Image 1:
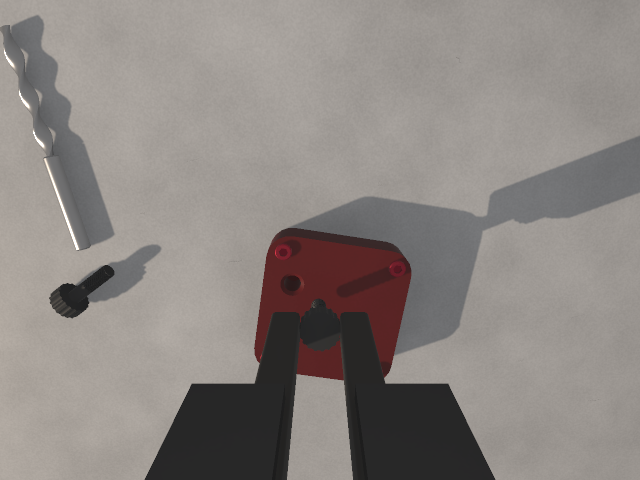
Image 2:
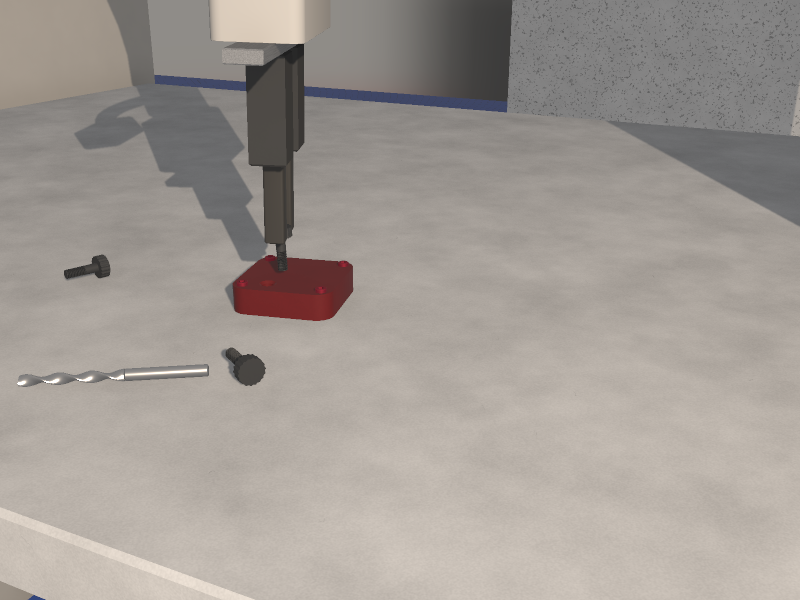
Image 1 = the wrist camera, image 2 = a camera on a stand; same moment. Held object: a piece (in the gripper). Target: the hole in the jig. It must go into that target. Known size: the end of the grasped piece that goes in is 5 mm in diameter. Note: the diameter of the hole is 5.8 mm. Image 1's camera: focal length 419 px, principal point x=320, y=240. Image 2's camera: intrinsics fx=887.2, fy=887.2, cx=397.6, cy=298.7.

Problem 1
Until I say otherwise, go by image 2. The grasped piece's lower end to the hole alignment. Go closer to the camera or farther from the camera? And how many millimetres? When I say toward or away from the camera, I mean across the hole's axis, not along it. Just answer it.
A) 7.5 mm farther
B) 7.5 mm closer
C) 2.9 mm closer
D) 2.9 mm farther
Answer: B

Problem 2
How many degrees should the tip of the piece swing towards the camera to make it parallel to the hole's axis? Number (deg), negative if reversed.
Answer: -2
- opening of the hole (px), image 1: x=292, y=284
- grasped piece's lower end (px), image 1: x=318, y=305
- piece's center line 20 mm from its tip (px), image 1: x=320, y=329
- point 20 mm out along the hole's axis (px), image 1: x=288, y=308
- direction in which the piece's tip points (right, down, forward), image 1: [-0.03, -0.19, 0.98]
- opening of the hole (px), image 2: x=267, y=283
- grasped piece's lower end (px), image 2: x=283, y=269
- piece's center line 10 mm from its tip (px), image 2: x=281, y=250
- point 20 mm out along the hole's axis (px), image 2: x=265, y=243
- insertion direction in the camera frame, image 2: [0.00, 0.93, 0.36]
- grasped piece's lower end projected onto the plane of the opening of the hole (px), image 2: x=283, y=277
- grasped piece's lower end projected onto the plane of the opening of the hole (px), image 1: x=318, y=300
